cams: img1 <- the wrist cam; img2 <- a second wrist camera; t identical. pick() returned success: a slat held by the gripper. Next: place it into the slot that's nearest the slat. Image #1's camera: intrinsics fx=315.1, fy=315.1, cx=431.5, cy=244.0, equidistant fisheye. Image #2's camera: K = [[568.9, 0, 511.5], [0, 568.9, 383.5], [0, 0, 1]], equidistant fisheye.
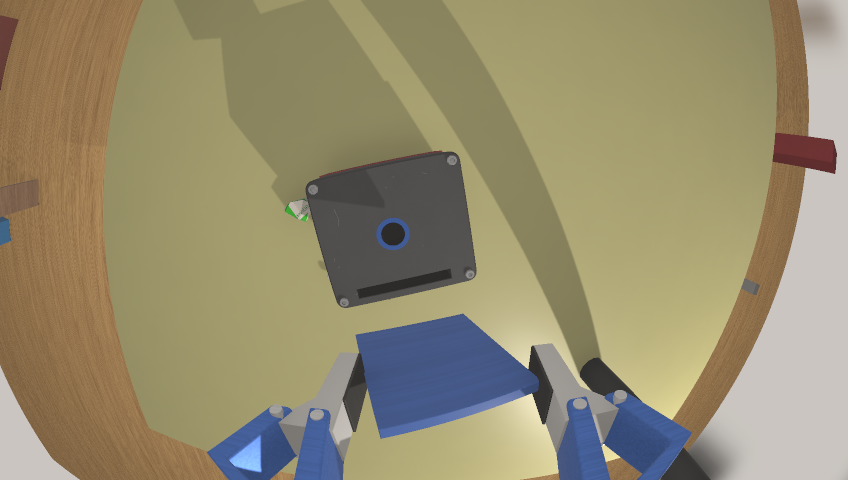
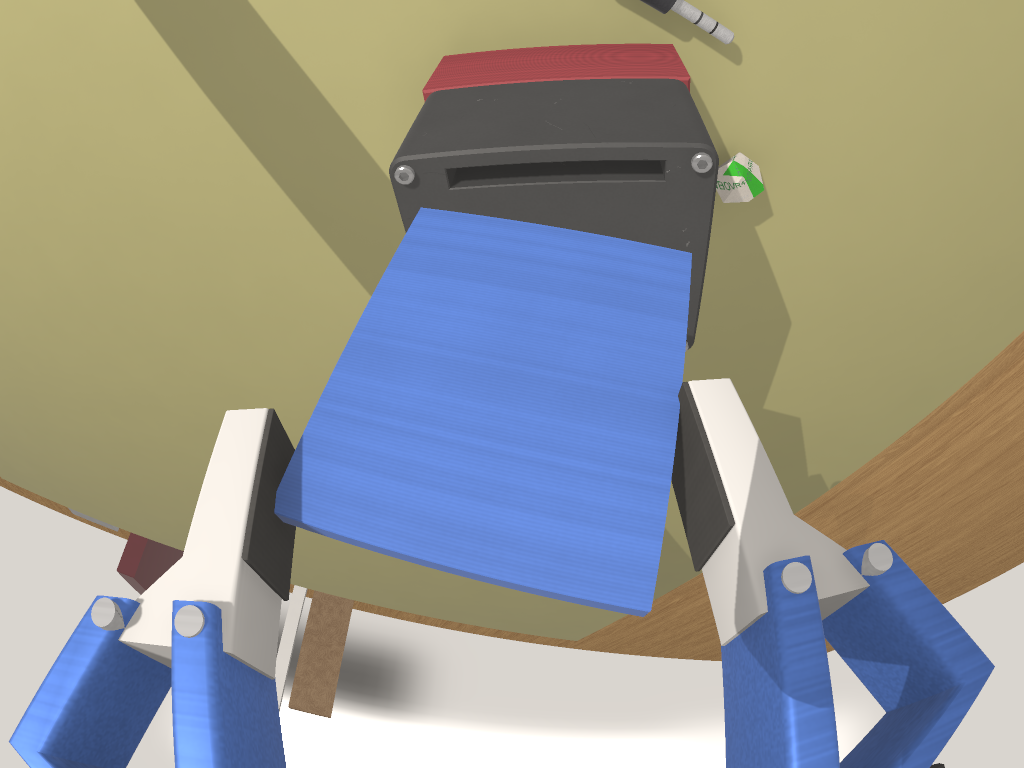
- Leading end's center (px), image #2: x=552, y=233
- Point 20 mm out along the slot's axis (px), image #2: x=553, y=209
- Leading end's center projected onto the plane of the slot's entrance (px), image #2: x=557, y=147
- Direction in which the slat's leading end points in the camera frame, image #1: [-0.31, -0.16, 0.94]
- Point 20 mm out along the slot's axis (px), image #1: x=406, y=297
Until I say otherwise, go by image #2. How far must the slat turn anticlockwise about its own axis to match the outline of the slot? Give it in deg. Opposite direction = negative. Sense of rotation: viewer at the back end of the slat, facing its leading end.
7
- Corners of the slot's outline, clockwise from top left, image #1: x=356, y=289, x=450, y=268, x=451, y=277, x=359, y=298
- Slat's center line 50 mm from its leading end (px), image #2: x=491, y=427
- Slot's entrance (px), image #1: x=404, y=284
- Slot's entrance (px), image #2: x=555, y=172
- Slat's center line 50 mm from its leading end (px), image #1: x=442, y=375
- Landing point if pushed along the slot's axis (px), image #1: x=405, y=295
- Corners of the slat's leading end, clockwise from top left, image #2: x=421, y=206, x=692, y=252, x=687, y=267, x=423, y=221
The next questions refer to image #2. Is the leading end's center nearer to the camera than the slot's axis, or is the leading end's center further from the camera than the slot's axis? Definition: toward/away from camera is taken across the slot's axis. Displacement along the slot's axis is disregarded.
Nearer
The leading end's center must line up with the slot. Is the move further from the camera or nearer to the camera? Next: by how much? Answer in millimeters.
Further, 8.3 mm
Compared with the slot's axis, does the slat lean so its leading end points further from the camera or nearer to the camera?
Nearer
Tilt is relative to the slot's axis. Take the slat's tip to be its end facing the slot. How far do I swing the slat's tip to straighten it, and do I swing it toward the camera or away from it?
6°, away from the camera
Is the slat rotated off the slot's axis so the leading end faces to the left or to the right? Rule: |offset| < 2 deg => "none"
Right
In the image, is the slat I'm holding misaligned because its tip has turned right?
Yes
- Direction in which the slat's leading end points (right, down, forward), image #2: [0.25, -0.81, 0.53]
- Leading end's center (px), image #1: x=411, y=328
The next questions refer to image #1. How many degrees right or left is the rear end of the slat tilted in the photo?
10° right.
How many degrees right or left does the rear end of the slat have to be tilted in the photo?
10° left.
